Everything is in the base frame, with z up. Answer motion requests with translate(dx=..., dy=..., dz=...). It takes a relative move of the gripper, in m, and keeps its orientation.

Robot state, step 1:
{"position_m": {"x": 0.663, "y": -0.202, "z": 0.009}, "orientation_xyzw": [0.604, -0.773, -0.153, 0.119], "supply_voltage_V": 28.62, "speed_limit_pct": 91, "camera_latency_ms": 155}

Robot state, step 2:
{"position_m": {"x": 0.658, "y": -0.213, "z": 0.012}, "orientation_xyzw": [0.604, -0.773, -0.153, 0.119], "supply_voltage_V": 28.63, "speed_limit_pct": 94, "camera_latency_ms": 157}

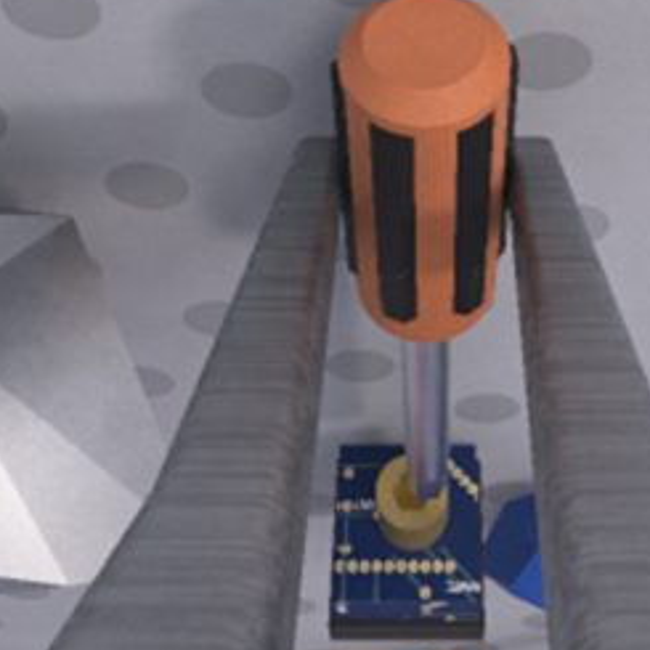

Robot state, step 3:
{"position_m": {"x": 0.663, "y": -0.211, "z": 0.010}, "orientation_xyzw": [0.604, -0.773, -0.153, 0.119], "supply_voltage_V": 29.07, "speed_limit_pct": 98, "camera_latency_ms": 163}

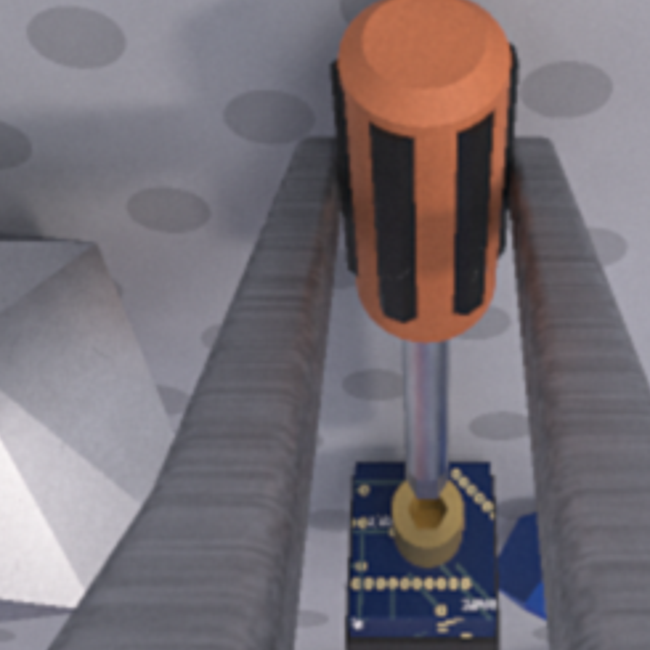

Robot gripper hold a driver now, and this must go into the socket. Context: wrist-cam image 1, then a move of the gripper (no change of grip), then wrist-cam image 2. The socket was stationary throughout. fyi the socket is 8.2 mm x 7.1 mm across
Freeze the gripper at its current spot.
translate(dx=0.000, dy=0.000, dz=0.000)
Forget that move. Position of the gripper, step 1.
{"x": 0.663, "y": -0.202, "z": 0.009}
